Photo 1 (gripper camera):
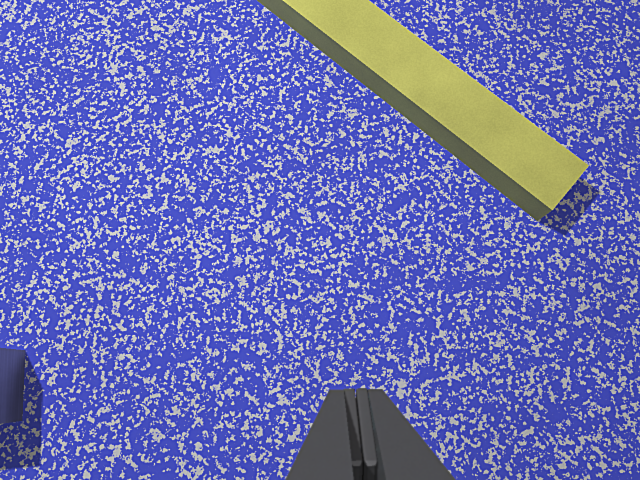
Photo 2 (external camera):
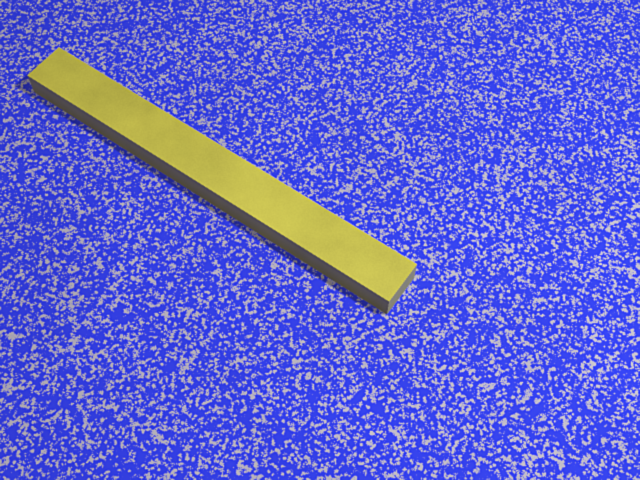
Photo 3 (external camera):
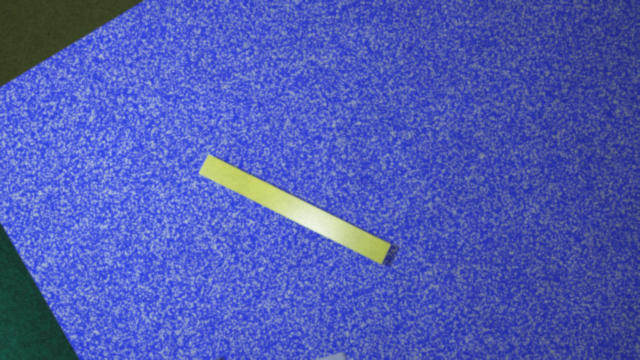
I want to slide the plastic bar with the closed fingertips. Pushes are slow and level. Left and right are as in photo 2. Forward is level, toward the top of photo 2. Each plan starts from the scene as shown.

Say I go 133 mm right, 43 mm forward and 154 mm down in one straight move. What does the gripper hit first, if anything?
The table

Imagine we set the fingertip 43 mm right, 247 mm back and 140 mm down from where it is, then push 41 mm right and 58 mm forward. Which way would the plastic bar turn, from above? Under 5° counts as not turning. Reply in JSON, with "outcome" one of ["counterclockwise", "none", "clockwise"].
{"outcome": "counterclockwise"}

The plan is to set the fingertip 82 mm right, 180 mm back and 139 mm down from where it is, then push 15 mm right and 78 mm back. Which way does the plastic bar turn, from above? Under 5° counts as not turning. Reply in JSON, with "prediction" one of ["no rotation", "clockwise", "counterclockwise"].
{"prediction": "clockwise"}
